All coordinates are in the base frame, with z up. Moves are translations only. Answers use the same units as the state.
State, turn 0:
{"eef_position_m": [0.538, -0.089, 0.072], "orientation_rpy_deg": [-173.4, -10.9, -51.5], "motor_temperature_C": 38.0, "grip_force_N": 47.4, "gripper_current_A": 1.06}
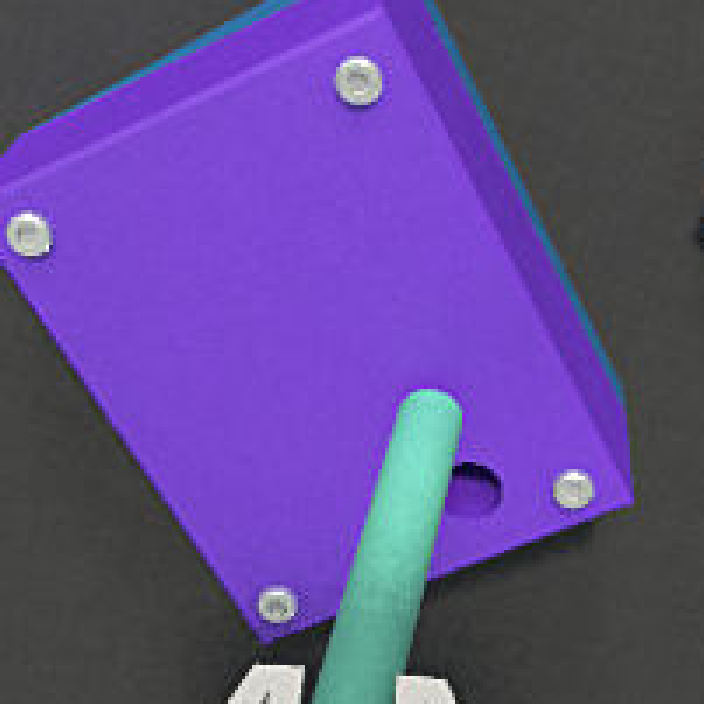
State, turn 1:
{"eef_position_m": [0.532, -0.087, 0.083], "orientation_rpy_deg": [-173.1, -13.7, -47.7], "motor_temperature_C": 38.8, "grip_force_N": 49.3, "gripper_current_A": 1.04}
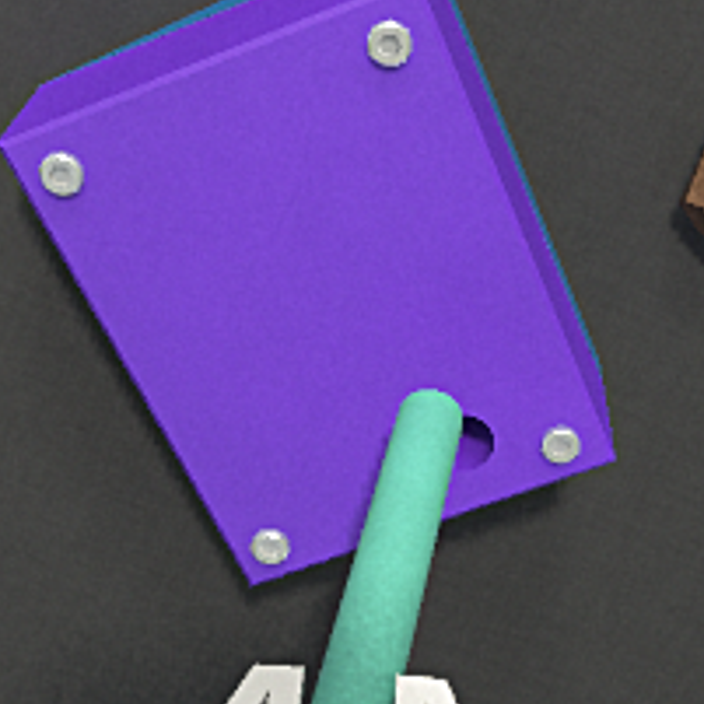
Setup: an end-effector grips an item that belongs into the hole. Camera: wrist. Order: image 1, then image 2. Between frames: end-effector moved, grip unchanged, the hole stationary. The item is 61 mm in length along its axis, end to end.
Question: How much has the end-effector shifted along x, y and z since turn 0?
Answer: [-0.006, 0.002, 0.011]

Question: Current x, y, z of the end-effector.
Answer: [0.532, -0.087, 0.083]
